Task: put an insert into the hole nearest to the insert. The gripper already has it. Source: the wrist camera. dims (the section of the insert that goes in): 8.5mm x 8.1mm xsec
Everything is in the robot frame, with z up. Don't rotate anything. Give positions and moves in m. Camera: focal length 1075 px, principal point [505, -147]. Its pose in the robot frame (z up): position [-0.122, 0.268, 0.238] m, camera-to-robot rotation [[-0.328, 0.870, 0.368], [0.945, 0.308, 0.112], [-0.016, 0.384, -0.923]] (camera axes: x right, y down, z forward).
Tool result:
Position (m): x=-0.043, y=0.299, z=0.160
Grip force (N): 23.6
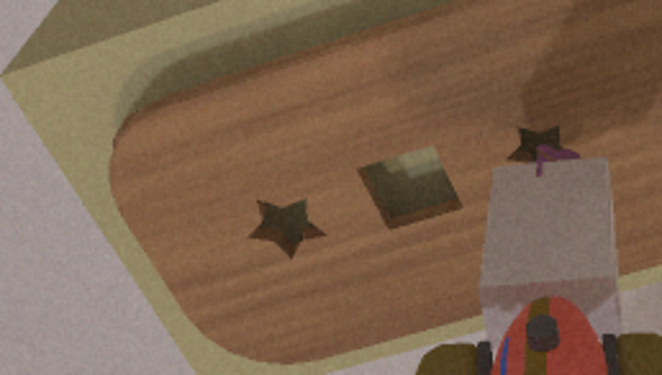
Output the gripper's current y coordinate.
0.299
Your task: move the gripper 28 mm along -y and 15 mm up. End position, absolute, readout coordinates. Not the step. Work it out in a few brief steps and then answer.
Now at x=-0.043, y=0.299, z=0.160
Move by x=0.000, y=-0.028, z=0.015
x: -0.043 + 0.000 = -0.043
y: 0.299 - 0.028 = 0.271
z: 0.160 + 0.015 = 0.175
Answer: x=-0.043, y=0.271, z=0.175
